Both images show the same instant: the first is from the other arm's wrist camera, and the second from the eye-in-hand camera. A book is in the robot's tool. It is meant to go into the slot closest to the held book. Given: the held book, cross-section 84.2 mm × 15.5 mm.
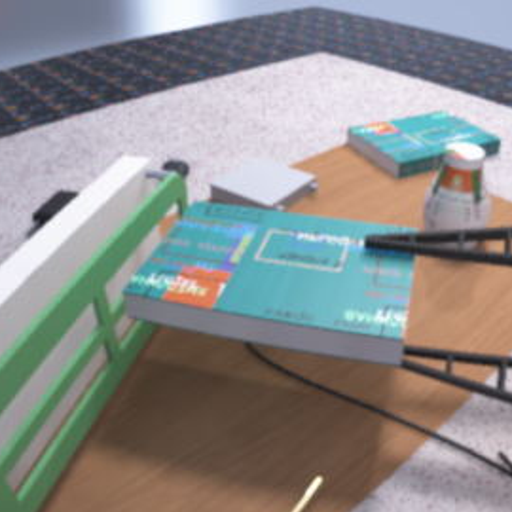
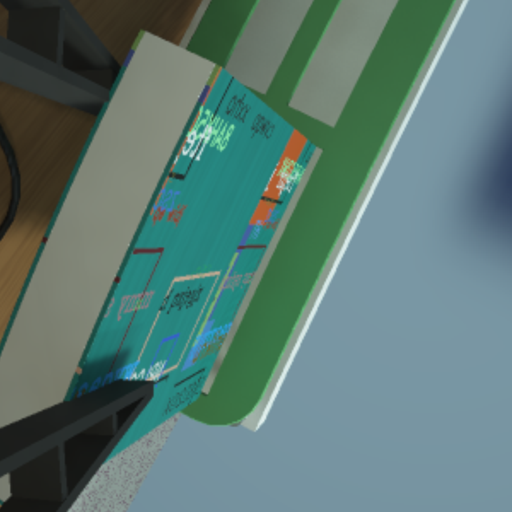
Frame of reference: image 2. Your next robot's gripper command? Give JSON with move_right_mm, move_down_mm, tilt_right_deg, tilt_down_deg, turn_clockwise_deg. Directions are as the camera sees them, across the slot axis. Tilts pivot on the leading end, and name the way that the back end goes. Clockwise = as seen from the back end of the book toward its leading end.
{"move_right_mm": 0.3, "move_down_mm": 0.2, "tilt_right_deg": 0, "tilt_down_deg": 0, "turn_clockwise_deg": 0}

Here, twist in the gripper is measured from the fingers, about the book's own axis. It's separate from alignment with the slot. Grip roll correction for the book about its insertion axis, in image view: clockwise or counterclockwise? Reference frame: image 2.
counterclockwise

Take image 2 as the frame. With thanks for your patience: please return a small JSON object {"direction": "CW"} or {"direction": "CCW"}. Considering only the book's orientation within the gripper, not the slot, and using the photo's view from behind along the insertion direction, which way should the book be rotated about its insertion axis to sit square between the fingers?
{"direction": "CCW"}
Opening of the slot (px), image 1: (148, 250)
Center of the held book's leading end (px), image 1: (163, 253)
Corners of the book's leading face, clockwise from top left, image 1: (194, 200), (196, 224), (127, 317), (121, 290)
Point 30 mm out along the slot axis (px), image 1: (203, 259)
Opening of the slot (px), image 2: (239, 263)
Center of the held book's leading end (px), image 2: (232, 263)
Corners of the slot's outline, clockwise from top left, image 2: (275, 126), (323, 149), (206, 396), (160, 372)
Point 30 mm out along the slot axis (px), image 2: (216, 265)
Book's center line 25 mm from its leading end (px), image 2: (212, 265)
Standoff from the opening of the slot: 8 mm
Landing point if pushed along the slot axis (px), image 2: (238, 262)
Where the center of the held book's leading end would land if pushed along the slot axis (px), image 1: (148, 251)
